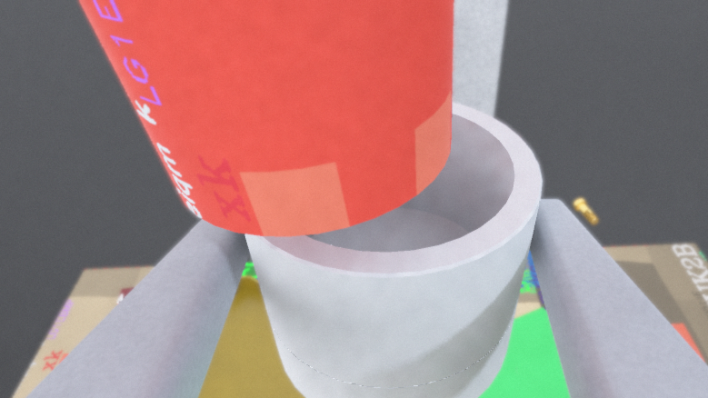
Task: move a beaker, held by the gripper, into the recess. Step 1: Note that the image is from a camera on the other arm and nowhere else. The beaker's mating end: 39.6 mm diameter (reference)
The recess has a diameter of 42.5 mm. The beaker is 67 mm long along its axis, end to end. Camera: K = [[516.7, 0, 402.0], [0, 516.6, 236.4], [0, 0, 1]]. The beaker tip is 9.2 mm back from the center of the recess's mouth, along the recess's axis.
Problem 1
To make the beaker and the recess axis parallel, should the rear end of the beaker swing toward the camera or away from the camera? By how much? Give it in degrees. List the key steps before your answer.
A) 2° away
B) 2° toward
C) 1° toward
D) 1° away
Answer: Tip at [315, 146]
10 mm back along its center line: [300, 82]
If it were straight, that would be at [306, 82]
The difference has a component of 0.9 px away from the camera
At about 3.4 px/mm, that's 0.9 / 3.4 = 0.3 mm
Its rear end leans asin(0.3 / 10) = 2° that way, so its tip points toward the camera
=> B
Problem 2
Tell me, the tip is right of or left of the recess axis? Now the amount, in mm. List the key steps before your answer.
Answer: Tip at [315, 146], recess at [388, 165]
Gap along the axis ≈ 9.2 mm
Pushed straight in, it lands at [322, 196]
Its miss has a component of 68.1 px left
Scale that way ≈ 6.12 px/mm
Offset = 68.1 / 6.12 = 11.1 mm
=> Left, 11.1 mm
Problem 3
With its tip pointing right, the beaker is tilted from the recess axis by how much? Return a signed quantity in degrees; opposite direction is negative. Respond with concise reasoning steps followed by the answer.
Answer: Tip at [315, 146]
10 mm back along its center line: [300, 82]
If it were straight, that would be at [306, 82]
The difference has a component of 5.6 px left
At about 7.59 px/mm, that's 5.6 / 7.59 = 0.7 mm
Its rear end leans asin(0.7 / 10) = 4° that way, so its tip points right
=> +4
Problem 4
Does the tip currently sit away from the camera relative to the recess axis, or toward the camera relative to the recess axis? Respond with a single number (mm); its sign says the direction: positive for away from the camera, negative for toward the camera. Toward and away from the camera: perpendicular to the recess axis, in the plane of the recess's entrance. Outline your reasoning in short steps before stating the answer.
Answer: Tip at [315, 146], recess at [388, 165]
Gap along the axis ≈ 9.2 mm
Pushed straight in, it lands at [322, 196]
Its miss has a component of 26.3 px toward the camera
Scale that way ≈ 3.62 px/mm
Offset = 26.3 / 3.62 = 7.3 mm
=> -7.3
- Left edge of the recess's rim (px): [262, 174]
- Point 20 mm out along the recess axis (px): [384, 49]
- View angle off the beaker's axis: 60°
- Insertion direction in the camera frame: [0.01, 0.74, 0.68]
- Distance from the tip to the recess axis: 13.3 mm
